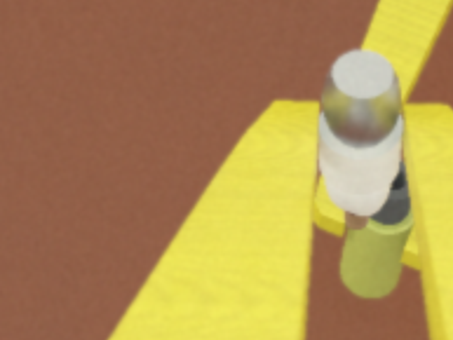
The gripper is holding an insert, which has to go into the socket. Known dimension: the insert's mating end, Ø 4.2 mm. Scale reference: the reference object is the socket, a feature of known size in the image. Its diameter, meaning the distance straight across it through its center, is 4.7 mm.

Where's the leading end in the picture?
[356, 219]
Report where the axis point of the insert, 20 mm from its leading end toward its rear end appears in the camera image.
[359, 152]
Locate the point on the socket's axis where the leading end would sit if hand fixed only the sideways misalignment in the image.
[393, 177]
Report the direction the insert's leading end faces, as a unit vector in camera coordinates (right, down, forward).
[0.00, 0.67, 0.74]
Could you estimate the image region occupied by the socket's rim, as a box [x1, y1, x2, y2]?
[379, 167, 406, 190]
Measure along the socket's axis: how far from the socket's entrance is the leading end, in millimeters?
0.3 mm
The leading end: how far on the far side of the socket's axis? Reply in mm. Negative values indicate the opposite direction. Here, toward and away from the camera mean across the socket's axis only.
-10.1
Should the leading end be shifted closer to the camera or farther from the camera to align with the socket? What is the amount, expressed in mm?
10.1 mm farther
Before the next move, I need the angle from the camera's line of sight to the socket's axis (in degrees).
34
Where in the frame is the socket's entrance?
[393, 178]
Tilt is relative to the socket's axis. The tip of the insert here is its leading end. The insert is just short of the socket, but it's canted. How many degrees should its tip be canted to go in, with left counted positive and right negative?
+5°
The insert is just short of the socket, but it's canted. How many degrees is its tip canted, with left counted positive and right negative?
-5°
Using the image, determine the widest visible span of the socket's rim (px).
27
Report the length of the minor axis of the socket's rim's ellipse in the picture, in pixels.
22
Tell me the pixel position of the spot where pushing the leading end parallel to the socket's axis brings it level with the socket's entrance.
[356, 220]
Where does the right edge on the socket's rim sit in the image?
[406, 182]
